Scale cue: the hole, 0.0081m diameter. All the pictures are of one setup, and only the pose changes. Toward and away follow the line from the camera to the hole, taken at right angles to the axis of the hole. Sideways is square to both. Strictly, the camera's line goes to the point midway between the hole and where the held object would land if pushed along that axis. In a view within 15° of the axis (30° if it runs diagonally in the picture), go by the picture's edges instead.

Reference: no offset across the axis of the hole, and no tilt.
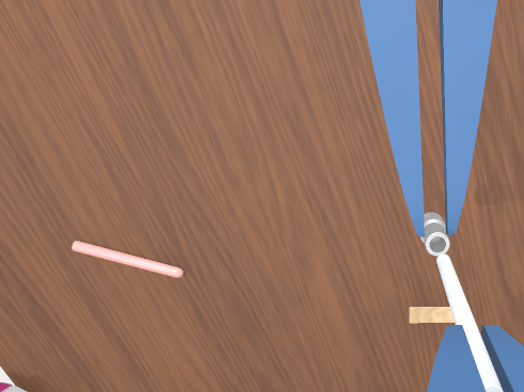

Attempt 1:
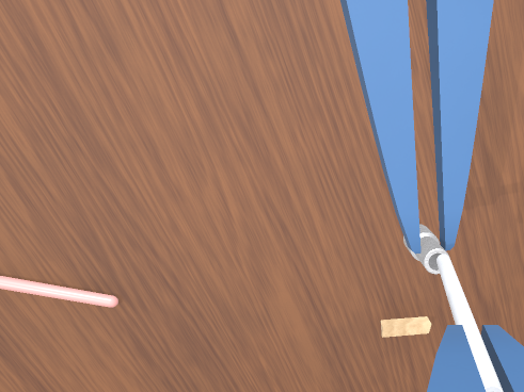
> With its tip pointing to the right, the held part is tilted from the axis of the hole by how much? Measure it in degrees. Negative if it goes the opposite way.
10

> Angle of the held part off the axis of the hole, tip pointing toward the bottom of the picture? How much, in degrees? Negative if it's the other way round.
1

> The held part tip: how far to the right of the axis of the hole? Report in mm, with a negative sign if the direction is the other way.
1.2

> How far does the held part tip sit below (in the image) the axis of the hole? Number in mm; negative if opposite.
-2.3
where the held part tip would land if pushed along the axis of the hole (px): (440,256)

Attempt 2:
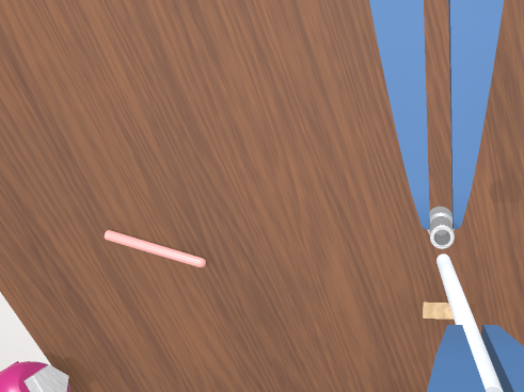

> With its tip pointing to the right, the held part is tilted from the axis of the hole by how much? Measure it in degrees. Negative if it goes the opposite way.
-4

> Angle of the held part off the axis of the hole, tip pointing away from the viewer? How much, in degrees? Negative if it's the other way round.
-1

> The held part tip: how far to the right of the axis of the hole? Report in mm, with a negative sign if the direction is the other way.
-0.7

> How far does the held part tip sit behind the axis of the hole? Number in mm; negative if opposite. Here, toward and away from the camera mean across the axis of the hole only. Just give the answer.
2.9
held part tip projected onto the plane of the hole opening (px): (441,243)

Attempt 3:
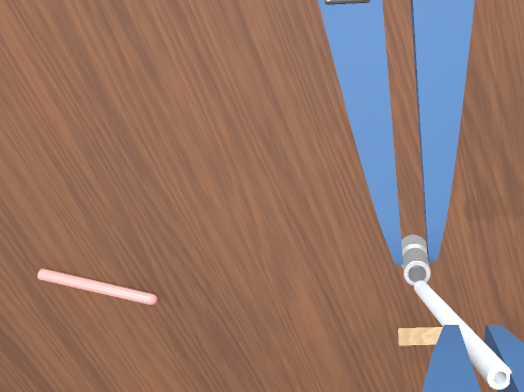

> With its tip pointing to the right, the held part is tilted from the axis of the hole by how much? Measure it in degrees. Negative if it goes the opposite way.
-8

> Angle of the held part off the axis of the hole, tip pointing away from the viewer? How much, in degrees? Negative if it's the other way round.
8

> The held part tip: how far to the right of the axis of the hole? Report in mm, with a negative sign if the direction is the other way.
0.5

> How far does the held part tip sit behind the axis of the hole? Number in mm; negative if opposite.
5.4
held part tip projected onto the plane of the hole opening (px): (420,285)

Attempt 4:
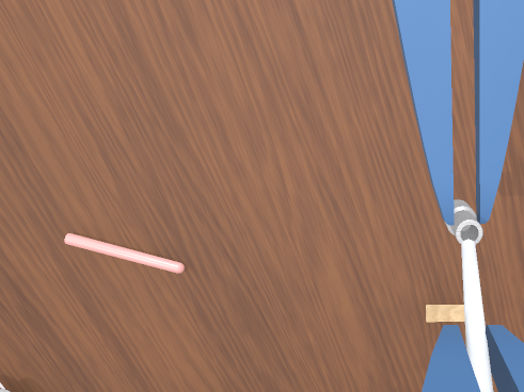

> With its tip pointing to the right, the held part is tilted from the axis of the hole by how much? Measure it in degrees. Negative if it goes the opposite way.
9

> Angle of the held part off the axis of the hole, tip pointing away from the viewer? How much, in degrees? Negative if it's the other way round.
-1

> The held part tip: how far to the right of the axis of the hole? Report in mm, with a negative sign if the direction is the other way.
-3.2

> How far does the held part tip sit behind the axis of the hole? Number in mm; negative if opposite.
3.0
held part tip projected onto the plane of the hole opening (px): (466,243)
